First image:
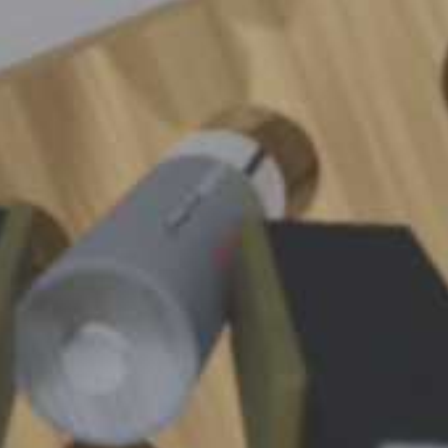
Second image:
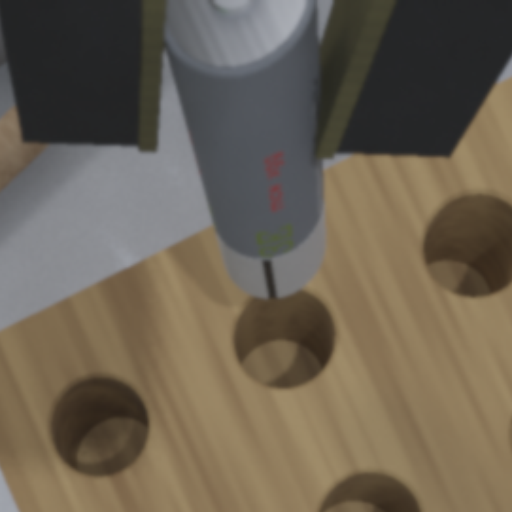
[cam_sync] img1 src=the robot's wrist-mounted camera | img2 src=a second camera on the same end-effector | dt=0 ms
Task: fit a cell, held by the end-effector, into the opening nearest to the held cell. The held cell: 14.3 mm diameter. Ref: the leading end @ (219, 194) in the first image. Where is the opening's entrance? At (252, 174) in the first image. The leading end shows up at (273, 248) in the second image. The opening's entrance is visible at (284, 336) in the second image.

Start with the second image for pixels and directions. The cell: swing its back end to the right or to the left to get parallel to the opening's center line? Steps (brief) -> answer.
Leading end at (273, 248)
30 mm back along its center line: (254, 124)
If it were straight, that would be at (280, 123)
The difference has a component of 25.5 px to the left
At about 9.24 px/mm, that's 25.5 / 9.24 = 2.8 mm
Its back end leans asin(2.8 / 30) = 5° that way, so its leading end points to the right
=> Right

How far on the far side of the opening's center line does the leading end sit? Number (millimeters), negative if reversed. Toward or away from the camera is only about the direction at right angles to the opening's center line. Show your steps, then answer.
The second image: leading end at (273, 248), opening at (284, 336)
The first image: leading end at (219, 194), opening at (252, 174)
Let g be the gap along the axis, d the offset away from the second image's camera, and s the offset to the right in the second image
s ≈ -2.6 mm
In the second image it looks 11.4 mm out along the axis: 0.34 g + 0.94 d + 0.02 s = 11.4
In the first image it looks 3.0 mm out along the axis: 0.24 g - 0.96 d - 0.12 s = 3.0
Solving: g = 24.5 mm, d = 3.3 mm
=> 3.3

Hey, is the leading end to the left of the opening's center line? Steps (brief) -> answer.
Leading end at (273, 248), opening at (284, 336)
Gap along the axis ≈ 24.6 mm
Pushed straight in, it lands at (270, 316)
Its miss has a component of 15.8 px to the left
Scale that way ≈ 6.12 px/mm
Offset = 15.8 / 6.12 = 2.6 mm
=> Yes
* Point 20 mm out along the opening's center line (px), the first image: (242, 215)
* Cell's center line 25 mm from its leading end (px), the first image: (171, 259)
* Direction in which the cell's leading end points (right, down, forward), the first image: [0.22, -0.23, 0.95]
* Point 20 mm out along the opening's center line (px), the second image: (289, 286)
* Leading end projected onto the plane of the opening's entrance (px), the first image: (235, 146)

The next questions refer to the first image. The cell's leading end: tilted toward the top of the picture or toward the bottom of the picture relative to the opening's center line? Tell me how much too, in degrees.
Down, 1°

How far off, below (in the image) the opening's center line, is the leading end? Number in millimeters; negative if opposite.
-3.5

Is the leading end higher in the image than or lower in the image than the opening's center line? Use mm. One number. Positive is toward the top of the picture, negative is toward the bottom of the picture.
3.5
